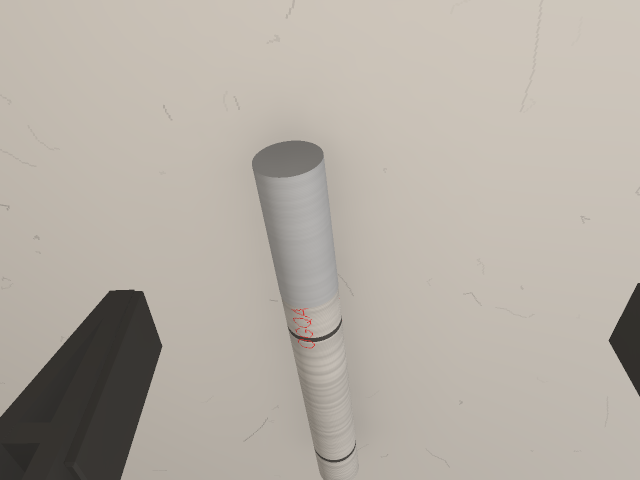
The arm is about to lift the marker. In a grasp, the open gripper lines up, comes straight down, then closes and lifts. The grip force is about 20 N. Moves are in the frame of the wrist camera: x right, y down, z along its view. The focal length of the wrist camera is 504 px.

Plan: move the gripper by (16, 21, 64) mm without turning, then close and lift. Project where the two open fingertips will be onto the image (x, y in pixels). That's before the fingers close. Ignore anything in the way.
(270, 352) and (550, 349)

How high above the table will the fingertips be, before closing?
5 mm

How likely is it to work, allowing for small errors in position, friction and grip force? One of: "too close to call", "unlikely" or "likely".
likely

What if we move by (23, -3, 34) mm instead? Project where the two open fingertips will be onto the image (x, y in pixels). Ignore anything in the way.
(286, 287) and (631, 281)

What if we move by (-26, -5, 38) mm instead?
(101, 277) and (434, 271)

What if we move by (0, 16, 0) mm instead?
(153, 400) and (621, 395)
